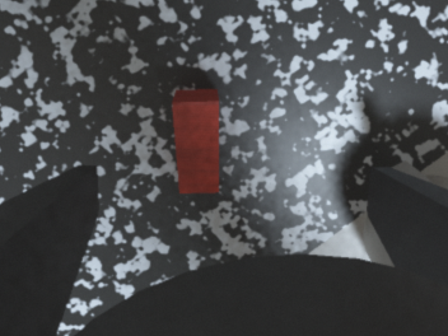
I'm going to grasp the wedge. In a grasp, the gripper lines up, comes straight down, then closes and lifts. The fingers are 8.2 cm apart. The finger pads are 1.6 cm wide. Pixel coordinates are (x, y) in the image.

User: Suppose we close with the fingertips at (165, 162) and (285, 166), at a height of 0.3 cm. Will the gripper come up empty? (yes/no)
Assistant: no
